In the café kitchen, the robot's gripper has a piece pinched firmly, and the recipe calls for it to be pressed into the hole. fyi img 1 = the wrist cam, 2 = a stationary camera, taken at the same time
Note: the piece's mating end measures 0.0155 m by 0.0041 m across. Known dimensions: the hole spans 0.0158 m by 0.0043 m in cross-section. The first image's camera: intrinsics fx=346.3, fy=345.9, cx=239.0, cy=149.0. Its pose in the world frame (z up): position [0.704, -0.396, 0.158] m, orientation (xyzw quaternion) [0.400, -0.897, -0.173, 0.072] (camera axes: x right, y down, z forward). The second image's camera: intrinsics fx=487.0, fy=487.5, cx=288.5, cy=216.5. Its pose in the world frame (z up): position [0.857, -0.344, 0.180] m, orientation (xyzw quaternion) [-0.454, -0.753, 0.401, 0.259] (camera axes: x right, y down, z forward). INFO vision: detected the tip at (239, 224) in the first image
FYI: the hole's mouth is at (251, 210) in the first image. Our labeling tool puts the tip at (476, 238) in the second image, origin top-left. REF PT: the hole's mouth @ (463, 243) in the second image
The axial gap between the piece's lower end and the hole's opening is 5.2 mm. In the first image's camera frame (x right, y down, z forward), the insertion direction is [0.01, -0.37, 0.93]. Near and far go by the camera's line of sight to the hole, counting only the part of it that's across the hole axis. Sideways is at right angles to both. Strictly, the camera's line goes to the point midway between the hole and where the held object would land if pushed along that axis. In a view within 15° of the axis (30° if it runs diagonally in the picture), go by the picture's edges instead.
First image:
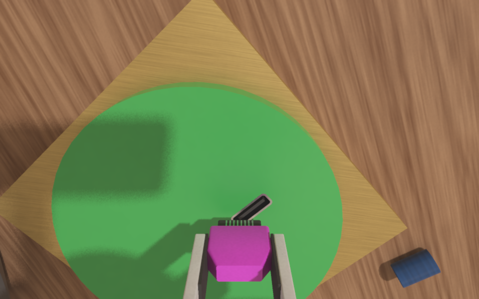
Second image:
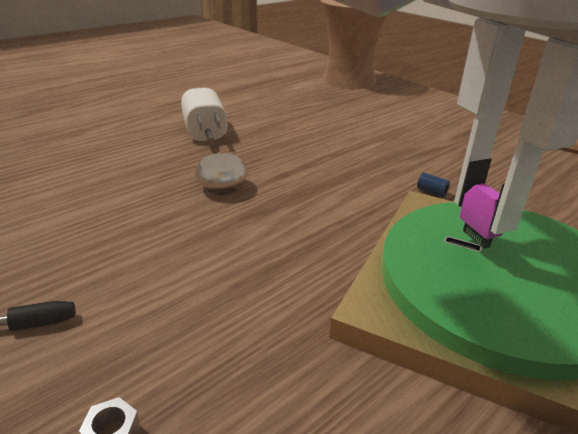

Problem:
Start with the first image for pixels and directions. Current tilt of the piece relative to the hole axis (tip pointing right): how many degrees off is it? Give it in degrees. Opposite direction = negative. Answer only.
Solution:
-1

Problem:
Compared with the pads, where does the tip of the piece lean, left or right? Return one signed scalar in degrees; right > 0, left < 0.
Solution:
0

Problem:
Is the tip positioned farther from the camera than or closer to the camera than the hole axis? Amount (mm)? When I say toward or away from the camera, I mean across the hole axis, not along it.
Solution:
2.6 mm farther

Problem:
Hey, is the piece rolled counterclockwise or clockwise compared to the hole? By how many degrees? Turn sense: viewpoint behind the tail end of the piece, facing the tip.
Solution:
42° clockwise

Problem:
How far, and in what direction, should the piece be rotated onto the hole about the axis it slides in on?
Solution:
42 degrees counterclockwise
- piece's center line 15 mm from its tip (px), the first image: (239, 250)
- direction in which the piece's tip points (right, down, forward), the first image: [0.00, -0.37, 0.93]
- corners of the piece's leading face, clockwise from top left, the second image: (461, 230), (468, 229), (491, 247), (483, 249)
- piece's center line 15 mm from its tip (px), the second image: (483, 211)
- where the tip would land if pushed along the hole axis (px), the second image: (473, 247)
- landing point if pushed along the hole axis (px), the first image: (239, 216)

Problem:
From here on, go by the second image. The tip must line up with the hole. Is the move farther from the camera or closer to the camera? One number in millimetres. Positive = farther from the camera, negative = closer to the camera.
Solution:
1.1
